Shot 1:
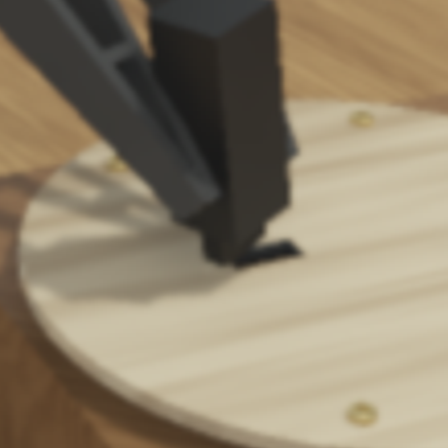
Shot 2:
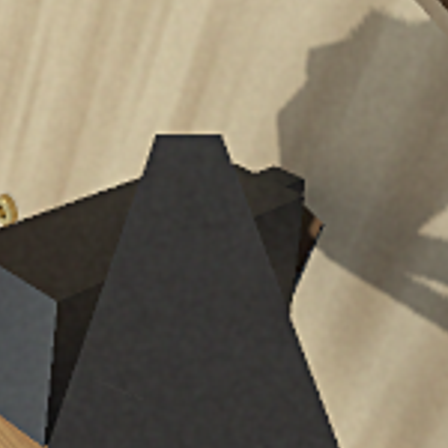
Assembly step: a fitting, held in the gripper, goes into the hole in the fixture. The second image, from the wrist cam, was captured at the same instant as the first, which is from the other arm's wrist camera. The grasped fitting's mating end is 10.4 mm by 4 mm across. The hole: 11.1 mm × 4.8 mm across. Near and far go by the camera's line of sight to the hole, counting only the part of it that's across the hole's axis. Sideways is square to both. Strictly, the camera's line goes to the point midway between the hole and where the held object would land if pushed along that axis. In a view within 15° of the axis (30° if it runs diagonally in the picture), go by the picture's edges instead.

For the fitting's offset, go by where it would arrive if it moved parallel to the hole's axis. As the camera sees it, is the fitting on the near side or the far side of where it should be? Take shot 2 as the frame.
the near side
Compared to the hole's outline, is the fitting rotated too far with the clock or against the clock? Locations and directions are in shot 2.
against
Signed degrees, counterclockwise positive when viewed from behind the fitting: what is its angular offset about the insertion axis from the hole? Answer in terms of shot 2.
+22
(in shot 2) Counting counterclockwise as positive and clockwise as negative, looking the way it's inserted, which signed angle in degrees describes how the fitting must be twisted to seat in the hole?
-22°
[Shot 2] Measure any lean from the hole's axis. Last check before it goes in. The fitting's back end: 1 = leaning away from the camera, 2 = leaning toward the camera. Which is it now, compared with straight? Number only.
2
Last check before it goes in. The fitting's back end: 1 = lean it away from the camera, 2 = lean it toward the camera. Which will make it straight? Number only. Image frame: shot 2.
1
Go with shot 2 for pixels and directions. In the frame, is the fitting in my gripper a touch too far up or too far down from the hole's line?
up
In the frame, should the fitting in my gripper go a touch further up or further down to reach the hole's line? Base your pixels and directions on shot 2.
down
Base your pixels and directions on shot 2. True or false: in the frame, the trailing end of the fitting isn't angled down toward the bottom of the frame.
True
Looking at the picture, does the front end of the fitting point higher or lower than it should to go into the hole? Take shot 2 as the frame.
lower
